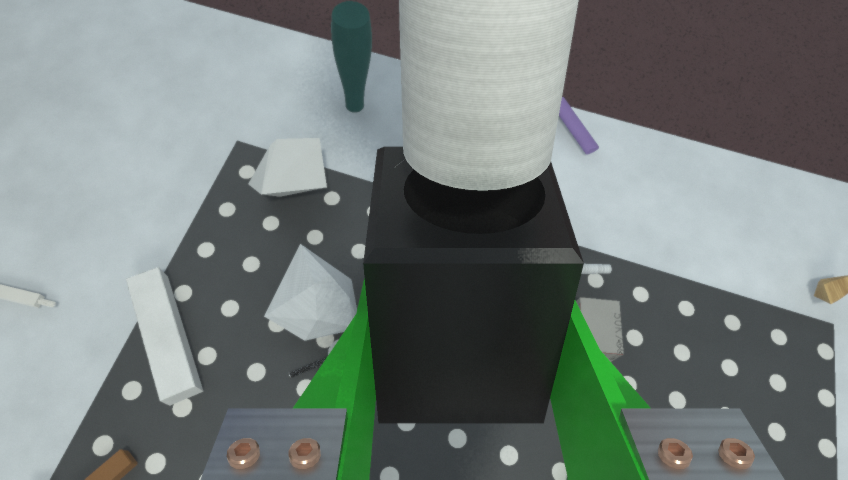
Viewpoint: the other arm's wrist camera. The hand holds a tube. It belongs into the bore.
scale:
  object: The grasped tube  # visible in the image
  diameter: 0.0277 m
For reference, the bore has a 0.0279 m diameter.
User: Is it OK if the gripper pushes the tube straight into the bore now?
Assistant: Yes. It's lined up and straight, so push it straight in.
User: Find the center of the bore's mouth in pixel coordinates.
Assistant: (474, 188)
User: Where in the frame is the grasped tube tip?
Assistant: (476, 147)
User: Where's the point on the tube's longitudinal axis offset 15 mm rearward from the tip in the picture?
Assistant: (482, 70)
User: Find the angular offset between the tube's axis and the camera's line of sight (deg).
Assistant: 59°
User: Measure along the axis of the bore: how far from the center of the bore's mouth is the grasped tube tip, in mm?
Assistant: 9.4 mm
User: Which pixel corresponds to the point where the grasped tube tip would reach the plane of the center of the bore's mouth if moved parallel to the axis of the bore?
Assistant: (474, 188)
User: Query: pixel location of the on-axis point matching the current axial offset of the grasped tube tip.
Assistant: (476, 147)
